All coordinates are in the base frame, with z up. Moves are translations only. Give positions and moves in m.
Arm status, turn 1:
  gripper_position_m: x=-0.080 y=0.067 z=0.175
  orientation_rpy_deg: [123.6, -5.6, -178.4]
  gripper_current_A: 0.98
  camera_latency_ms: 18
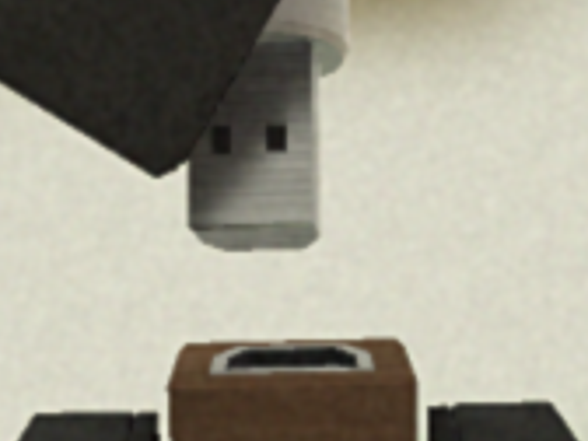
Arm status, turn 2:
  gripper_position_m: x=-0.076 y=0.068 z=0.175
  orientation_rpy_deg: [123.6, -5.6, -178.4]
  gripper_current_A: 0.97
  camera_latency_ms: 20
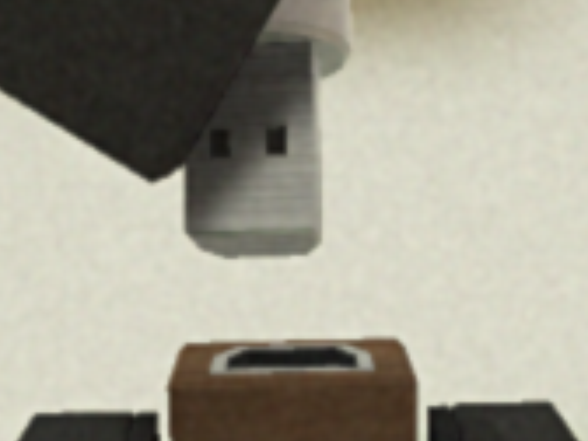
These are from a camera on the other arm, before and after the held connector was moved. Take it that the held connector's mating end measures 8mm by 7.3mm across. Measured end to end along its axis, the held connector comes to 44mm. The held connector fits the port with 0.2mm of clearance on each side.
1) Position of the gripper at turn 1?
x=-0.080 y=0.067 z=0.175

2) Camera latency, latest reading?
20 ms
